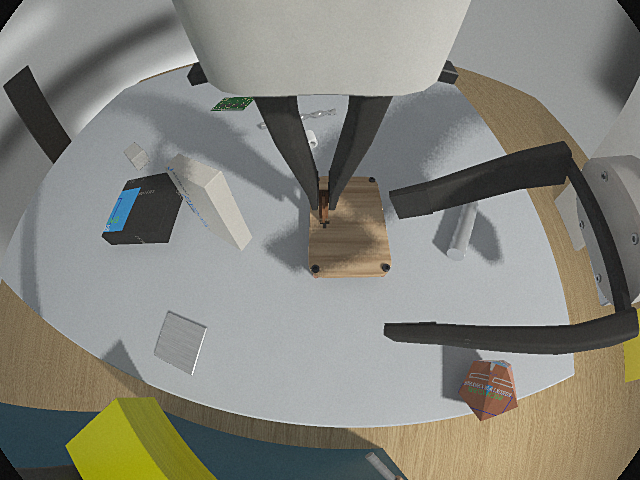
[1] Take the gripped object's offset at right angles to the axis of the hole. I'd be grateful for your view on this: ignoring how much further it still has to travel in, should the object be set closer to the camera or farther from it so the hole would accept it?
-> closer
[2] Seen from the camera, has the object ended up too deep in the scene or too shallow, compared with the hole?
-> Too deep
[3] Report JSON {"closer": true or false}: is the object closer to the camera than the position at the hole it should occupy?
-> {"closer": false}
